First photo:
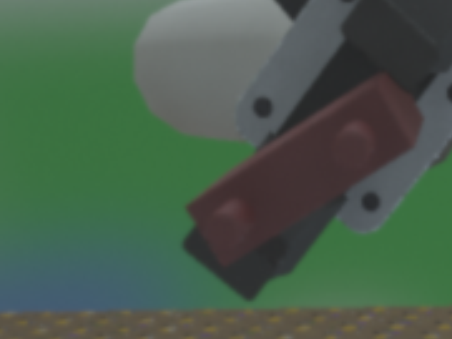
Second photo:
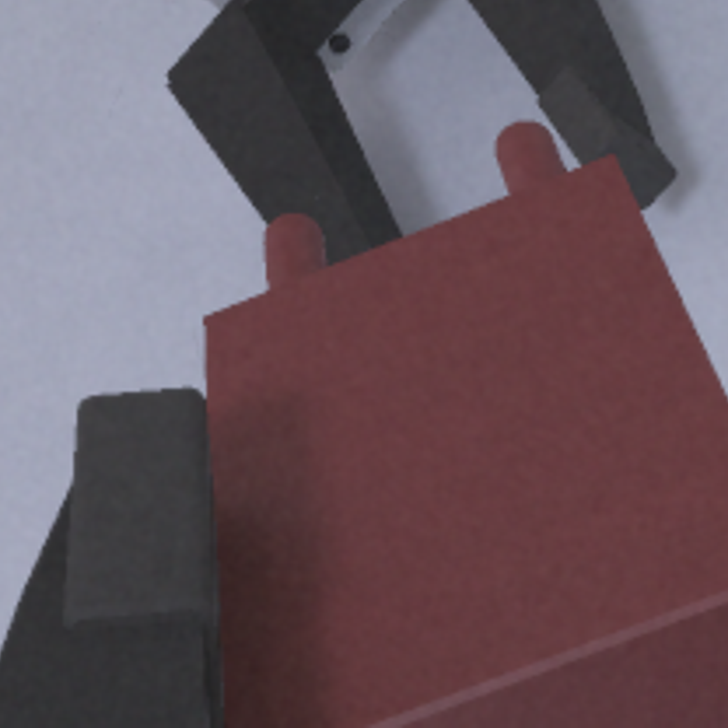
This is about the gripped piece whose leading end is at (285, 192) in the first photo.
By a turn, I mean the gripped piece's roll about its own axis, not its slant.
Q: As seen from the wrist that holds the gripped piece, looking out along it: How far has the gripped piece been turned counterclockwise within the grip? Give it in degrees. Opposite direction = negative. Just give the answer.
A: 19.2

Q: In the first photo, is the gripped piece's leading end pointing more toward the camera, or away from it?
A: Toward

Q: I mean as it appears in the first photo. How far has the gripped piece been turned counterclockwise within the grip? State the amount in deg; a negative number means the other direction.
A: -19.2
